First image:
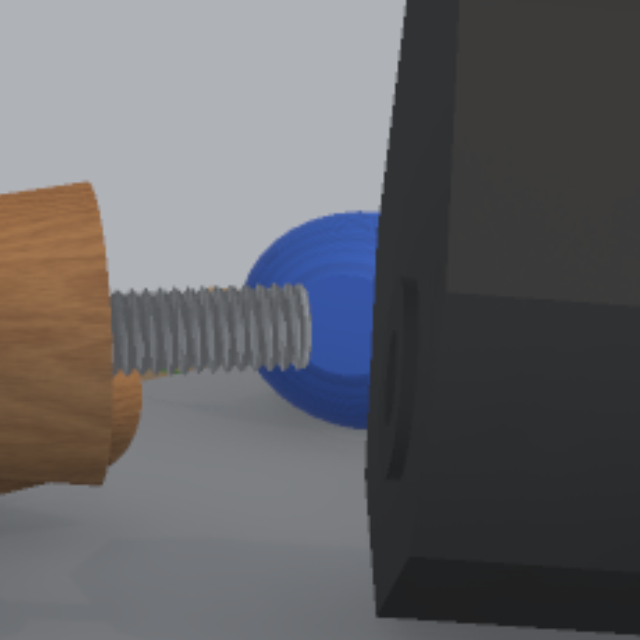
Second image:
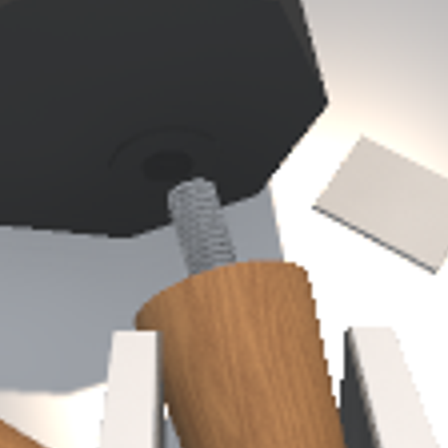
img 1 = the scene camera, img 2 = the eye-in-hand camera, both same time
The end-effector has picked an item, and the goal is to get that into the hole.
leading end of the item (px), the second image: (190, 192)

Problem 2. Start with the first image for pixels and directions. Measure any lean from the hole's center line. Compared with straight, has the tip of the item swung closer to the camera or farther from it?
farther

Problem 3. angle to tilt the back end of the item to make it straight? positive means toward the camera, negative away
-7°
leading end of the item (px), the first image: (304, 326)
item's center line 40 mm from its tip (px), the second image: (247, 385)
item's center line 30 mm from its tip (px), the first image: (36, 336)
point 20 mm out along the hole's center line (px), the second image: (179, 250)

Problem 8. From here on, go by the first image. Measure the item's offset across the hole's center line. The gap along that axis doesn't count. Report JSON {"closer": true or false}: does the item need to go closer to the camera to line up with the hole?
{"closer": false}
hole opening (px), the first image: (390, 378)
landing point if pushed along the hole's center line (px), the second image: (183, 149)
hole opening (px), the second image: (167, 166)

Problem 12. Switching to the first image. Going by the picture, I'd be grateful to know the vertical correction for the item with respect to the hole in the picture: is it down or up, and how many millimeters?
Down, 5 mm

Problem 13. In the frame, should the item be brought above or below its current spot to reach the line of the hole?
Below

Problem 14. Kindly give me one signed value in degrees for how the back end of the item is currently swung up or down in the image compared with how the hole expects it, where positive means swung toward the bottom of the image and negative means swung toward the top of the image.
+6°

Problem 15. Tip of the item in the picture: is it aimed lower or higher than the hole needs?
higher
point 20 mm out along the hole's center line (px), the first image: (214, 365)
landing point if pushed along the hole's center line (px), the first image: (397, 333)

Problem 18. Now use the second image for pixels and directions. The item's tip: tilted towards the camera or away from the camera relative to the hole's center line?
towards

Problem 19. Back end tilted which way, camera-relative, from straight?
Away from the camera.
